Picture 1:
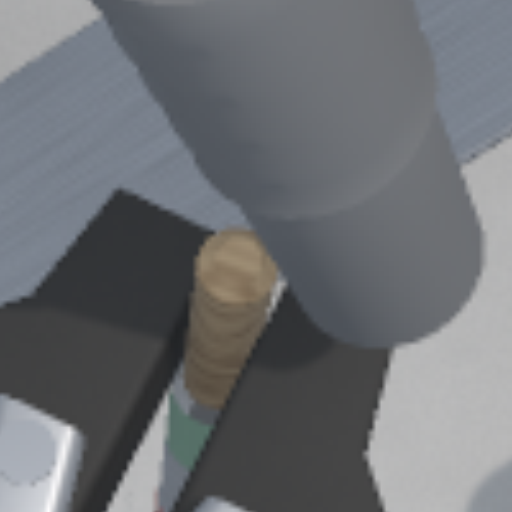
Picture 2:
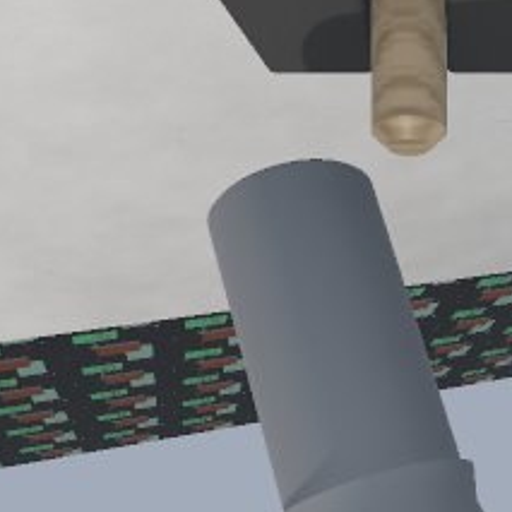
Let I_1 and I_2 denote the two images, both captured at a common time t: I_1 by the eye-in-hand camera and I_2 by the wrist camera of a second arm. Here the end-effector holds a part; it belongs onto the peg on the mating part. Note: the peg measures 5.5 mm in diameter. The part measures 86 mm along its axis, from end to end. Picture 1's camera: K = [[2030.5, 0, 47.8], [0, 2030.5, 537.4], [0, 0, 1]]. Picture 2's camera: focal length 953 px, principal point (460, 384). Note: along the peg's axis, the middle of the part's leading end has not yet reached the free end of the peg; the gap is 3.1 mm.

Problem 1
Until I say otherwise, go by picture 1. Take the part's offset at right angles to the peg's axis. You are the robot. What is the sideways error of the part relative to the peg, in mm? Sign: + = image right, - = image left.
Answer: +9 mm
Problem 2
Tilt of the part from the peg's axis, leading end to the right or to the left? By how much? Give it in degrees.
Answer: 18° right
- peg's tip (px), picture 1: (238, 259)
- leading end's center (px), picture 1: (387, 259)
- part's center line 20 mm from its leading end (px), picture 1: (320, 123)
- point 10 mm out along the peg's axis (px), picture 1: (249, 198)
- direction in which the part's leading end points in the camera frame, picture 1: [0.34, 0.26, 0.90]
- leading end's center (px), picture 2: (290, 204)
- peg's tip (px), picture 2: (409, 148)
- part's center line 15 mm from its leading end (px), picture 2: (344, 389)
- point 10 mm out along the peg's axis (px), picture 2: (408, 283)
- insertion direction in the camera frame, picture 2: [-0.01, -0.99, 0.15]
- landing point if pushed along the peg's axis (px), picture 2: (291, 165)
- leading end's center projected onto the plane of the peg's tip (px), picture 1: (381, 276)
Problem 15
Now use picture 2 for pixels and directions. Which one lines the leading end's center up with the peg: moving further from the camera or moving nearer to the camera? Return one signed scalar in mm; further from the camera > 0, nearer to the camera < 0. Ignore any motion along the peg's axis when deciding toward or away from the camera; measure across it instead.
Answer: -4
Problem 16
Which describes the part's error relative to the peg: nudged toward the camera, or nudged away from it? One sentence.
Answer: It's nudged away from the camera.
